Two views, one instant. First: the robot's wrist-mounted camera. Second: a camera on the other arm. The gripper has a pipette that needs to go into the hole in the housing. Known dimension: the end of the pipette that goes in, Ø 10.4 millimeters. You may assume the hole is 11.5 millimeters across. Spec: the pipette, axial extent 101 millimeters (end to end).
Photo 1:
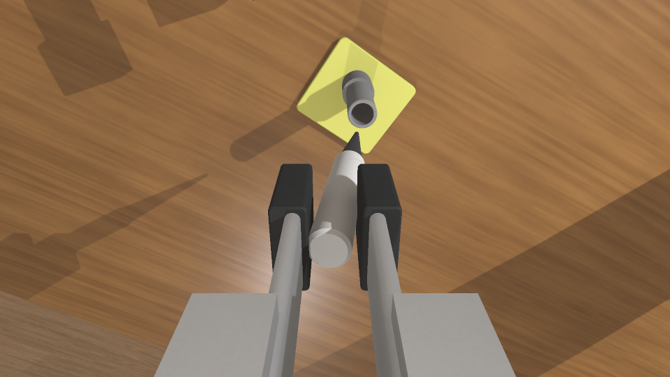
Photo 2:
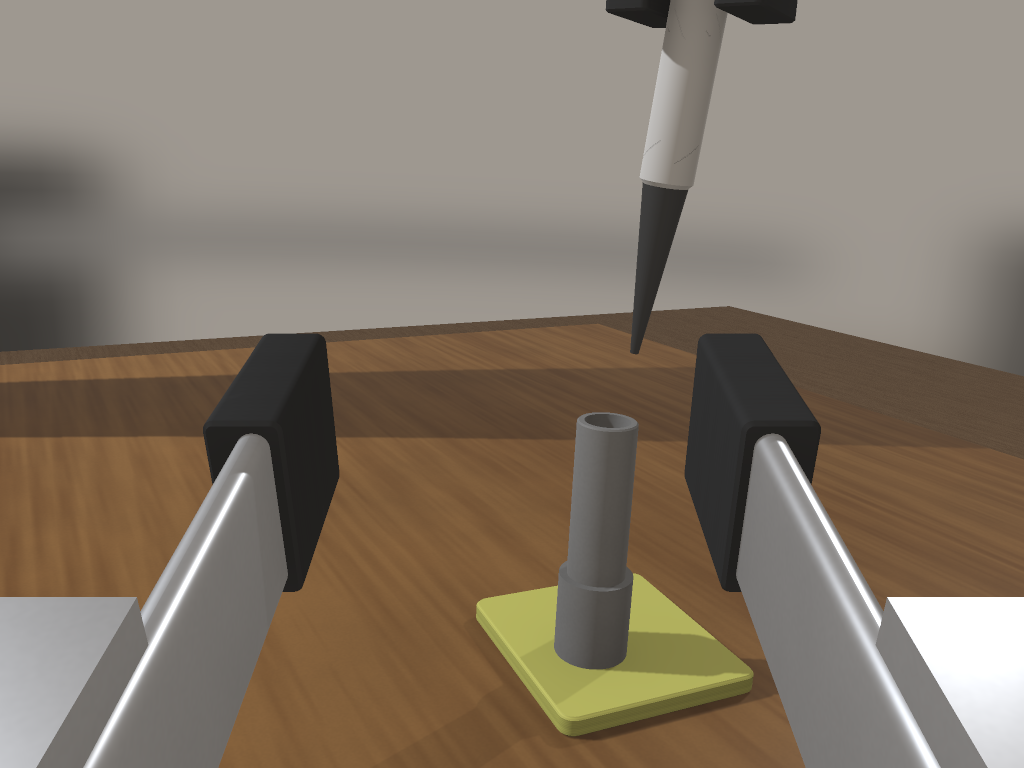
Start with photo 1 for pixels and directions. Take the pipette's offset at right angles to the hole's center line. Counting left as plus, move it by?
-4 mm
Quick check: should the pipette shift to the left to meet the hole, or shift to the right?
It should shift to the right.
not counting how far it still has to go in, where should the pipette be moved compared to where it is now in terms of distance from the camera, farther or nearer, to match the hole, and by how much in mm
nearer, 4 mm
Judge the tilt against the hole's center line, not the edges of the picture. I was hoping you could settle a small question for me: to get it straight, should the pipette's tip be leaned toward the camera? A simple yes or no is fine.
Yes
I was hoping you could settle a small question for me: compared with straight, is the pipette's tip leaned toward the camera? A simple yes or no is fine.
No
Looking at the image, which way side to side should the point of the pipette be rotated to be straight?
Left
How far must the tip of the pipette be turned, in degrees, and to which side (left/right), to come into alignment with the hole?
6 degrees, left
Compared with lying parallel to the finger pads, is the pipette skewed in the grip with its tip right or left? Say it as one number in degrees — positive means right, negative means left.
7
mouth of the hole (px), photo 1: (362, 114)
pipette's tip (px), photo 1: (356, 133)
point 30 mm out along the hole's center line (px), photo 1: (366, 134)
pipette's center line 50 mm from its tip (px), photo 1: (346, 174)
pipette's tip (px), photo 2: (634, 352)
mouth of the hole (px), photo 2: (607, 420)
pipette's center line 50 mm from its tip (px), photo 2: (674, 139)
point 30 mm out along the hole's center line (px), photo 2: (617, 299)
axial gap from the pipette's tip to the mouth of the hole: 17 mm
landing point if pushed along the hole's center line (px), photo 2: (628, 419)
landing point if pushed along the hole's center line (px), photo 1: (355, 122)
